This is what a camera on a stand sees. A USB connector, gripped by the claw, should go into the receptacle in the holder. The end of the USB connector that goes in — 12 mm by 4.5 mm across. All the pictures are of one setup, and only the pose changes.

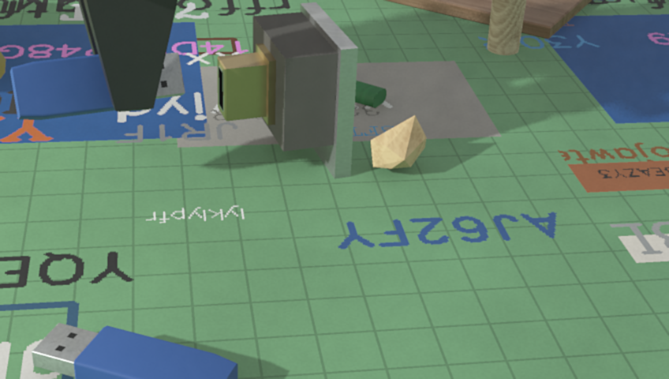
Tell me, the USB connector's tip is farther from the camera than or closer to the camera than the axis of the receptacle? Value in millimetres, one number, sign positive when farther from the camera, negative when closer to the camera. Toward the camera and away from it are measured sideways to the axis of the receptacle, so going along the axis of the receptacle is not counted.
-14.4

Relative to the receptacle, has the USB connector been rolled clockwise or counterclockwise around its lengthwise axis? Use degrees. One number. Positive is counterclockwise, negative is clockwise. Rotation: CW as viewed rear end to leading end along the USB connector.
33

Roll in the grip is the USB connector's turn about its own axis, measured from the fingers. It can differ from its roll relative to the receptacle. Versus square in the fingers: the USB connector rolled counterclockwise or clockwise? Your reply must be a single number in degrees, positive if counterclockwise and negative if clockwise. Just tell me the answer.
28

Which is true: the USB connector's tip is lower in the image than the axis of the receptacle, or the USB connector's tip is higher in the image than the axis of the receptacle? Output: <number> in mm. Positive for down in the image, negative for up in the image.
-5.6
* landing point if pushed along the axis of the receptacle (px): (229, 69)
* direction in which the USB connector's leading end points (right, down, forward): [0.92, -0.15, 0.35]
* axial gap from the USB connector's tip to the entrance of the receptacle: 14.7 mm

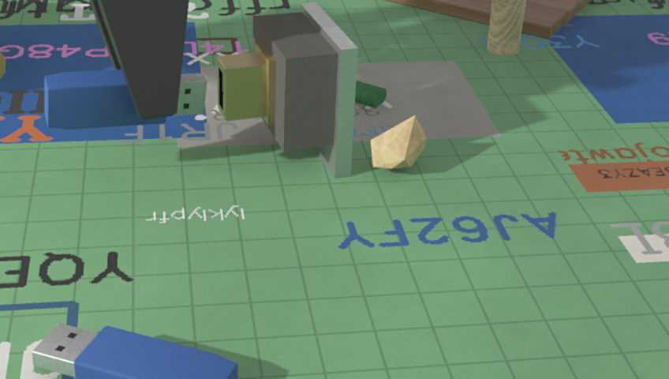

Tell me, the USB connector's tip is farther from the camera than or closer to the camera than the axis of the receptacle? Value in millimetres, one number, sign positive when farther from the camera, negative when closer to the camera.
-1.9

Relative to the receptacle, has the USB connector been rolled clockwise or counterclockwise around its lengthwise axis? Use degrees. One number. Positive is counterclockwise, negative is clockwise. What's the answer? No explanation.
-9

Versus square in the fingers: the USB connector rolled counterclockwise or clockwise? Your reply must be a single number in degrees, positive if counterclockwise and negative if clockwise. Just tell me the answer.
-28

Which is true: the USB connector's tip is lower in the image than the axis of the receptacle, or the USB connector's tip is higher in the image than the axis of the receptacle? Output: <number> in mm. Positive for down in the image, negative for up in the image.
0.9
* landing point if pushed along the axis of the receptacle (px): (222, 91)
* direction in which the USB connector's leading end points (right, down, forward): [0.93, -0.08, 0.35]
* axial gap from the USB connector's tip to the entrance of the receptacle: 5.9 mm

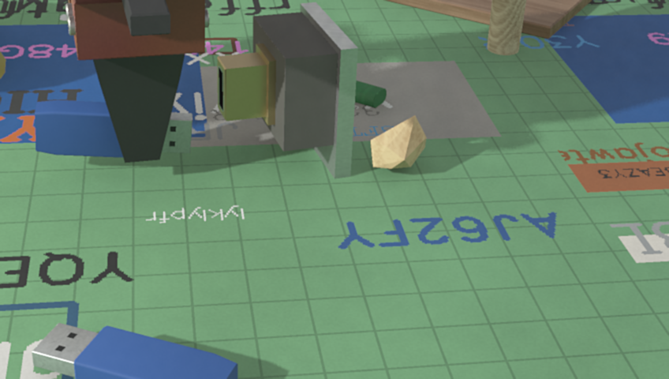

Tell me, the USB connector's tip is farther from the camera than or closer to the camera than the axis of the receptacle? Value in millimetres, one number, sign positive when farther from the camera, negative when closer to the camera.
6.5

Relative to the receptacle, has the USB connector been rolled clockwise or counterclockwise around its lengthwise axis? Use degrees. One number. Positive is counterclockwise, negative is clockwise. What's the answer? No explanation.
-4

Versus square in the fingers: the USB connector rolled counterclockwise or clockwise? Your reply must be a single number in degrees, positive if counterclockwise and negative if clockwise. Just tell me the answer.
0

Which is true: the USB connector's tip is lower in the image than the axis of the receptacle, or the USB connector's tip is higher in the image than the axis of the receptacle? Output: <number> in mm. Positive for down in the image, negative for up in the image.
12.6
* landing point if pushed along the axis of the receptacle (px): (221, 130)
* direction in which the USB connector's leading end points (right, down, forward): [0.98, 0.04, 0.17]
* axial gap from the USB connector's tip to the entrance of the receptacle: 9.6 mm

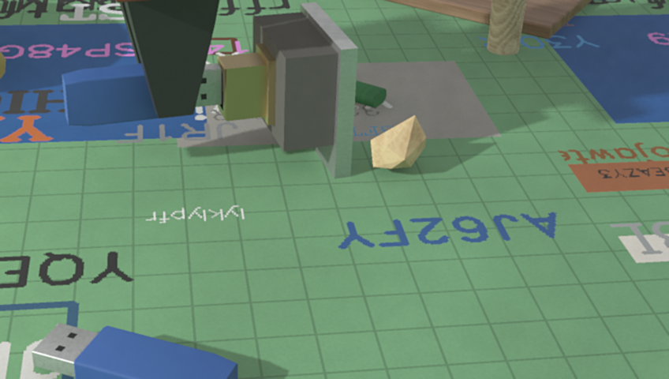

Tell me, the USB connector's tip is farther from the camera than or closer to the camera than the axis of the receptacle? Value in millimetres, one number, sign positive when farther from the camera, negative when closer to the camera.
-0.4

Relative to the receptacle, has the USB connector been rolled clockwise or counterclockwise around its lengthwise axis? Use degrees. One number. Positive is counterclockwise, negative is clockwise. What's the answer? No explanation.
0

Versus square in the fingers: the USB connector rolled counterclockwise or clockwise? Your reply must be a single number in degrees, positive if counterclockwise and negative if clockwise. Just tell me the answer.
0

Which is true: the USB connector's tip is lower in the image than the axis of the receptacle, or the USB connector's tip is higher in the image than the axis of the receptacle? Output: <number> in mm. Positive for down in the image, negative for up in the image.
-1.6
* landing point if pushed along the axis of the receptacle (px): (220, 83)
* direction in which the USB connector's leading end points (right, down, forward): [0.94, -0.13, 0.31]
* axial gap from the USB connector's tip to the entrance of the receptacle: 0.2 mm

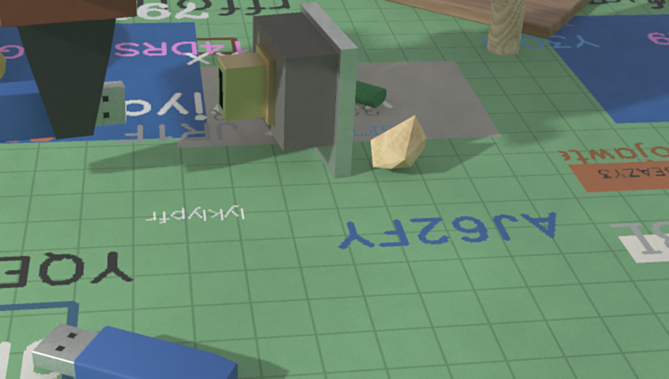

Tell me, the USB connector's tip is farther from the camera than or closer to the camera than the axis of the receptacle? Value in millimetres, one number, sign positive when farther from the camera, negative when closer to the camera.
-2.2

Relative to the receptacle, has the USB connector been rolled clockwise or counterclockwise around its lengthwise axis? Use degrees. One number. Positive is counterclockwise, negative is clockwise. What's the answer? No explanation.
0

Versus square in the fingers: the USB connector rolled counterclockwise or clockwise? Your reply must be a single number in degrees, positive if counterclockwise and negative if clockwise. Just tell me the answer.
3

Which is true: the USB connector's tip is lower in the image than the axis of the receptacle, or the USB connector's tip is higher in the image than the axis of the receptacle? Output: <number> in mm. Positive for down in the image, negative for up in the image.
0.9
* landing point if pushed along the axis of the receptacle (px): (223, 91)
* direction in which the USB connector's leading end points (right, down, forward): [0.94, -0.11, 0.31]
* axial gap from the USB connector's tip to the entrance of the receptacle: 30.0 mm

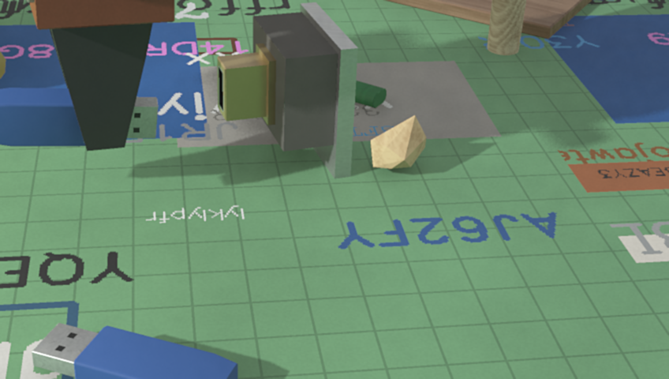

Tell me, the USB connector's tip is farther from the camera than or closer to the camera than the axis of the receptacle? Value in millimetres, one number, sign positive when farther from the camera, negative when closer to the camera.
-12.5

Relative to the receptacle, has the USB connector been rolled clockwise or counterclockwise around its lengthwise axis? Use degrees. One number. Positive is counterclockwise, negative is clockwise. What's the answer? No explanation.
-13

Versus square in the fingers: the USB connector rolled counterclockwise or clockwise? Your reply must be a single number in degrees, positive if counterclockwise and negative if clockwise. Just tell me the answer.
-13

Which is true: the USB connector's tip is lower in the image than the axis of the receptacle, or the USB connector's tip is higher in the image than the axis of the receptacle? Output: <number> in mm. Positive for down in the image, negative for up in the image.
6.5
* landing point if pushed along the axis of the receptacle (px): (232, 109)
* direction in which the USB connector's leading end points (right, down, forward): [0.96, -0.01, 0.26]
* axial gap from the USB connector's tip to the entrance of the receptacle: 22.8 mm

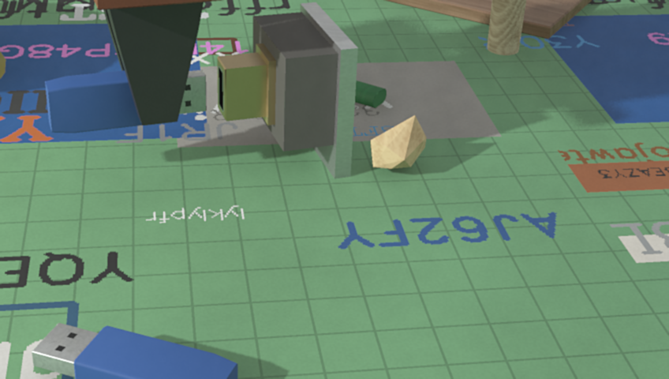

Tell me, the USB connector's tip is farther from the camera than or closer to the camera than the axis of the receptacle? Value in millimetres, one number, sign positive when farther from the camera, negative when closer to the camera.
0.0

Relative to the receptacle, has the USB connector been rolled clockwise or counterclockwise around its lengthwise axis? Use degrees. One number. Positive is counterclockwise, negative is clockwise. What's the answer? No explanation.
0

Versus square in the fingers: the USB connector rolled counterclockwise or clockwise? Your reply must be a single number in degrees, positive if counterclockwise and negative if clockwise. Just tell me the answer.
0

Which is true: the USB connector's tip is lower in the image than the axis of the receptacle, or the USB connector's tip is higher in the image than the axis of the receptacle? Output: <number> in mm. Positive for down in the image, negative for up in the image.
0.0
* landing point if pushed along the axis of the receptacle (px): (221, 88)
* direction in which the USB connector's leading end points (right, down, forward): [0.94, -0.13, 0.31]
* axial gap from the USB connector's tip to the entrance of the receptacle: 5.1 mm
